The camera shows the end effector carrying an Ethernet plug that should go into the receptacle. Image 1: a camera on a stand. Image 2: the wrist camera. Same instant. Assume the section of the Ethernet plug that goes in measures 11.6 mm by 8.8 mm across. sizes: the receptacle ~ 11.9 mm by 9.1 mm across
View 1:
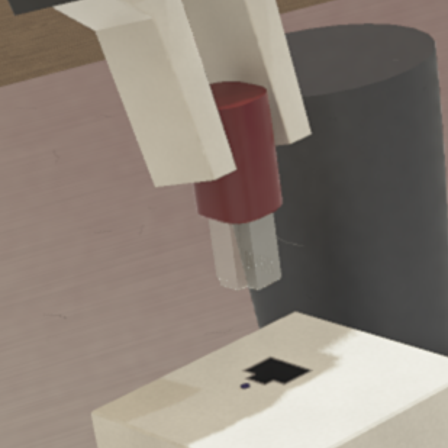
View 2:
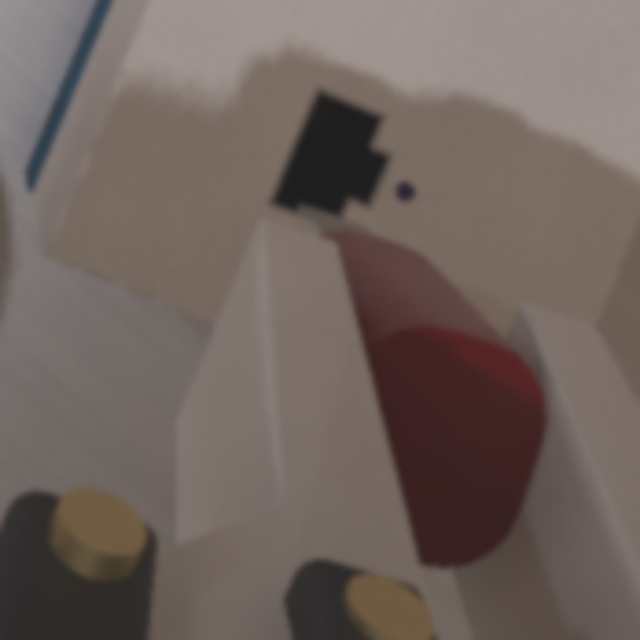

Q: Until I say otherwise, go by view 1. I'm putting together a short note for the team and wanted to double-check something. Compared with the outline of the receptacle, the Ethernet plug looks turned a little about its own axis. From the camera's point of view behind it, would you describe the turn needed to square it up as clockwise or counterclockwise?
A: Clockwise
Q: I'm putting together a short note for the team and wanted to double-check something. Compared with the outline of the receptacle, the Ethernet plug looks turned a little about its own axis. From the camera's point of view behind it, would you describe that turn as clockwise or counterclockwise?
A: Counterclockwise
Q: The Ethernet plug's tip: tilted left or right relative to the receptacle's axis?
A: Left
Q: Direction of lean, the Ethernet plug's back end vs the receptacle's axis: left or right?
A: Right
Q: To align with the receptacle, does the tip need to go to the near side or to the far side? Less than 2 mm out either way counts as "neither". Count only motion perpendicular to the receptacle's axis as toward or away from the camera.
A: Near side
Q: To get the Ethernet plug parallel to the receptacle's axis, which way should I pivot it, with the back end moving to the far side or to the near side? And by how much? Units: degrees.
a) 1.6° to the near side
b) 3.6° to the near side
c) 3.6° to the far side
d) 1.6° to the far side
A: d
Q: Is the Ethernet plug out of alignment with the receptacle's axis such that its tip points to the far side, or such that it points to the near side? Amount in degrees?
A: Far side, 1.6°
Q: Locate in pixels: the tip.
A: [249, 278]
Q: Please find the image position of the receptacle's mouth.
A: [277, 370]
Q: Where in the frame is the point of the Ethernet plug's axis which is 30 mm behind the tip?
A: [229, 137]
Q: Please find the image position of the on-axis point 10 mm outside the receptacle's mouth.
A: [269, 324]
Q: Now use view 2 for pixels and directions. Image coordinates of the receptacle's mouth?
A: [327, 159]
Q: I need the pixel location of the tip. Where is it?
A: [313, 277]
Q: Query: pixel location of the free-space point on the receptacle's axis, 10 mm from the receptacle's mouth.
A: [349, 188]
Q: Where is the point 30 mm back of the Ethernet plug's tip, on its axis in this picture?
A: [401, 400]
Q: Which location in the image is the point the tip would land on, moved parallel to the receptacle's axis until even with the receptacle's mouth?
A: [278, 218]
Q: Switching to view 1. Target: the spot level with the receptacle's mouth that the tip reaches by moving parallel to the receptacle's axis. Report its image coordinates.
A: [262, 358]
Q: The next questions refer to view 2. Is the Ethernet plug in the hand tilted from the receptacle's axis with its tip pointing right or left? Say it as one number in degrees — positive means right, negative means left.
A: -0.7
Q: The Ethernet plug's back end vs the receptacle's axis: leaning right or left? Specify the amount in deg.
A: Right, 0.7°
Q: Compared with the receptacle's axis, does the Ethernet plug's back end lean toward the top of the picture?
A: Yes
